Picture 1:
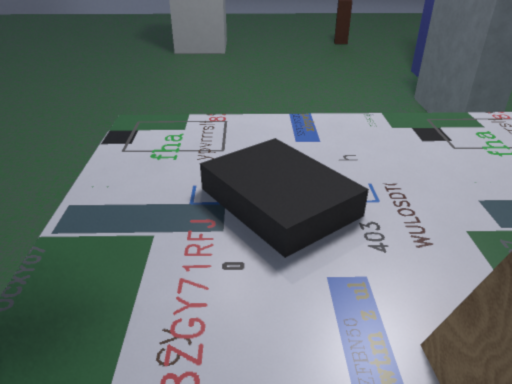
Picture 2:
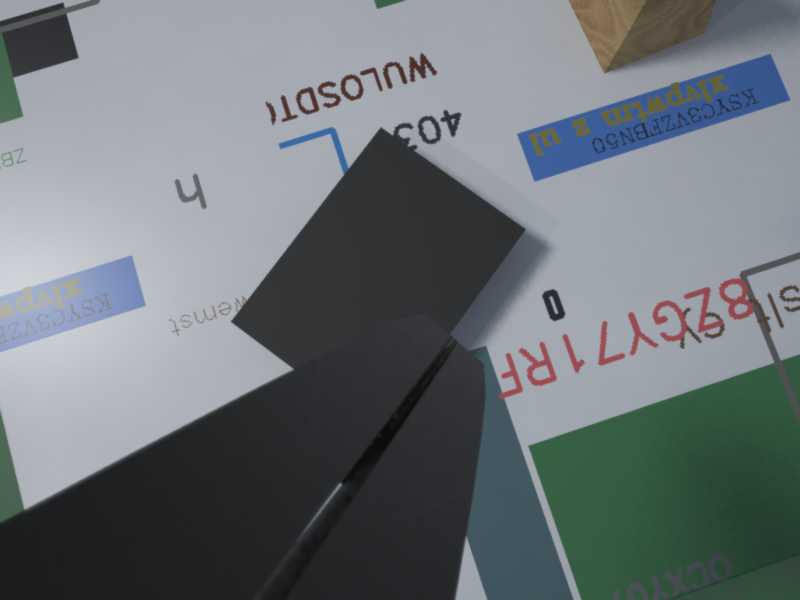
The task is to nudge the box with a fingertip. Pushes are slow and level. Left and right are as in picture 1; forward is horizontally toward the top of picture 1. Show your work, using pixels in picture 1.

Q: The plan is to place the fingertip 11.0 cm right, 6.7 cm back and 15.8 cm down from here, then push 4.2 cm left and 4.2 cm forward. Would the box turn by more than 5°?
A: Center of mass: [279, 189]
Path: [395, 254] to [319, 214]
The line of the push goes through the center of mass.
That leaves almost no lever to turn it.
Answer: No
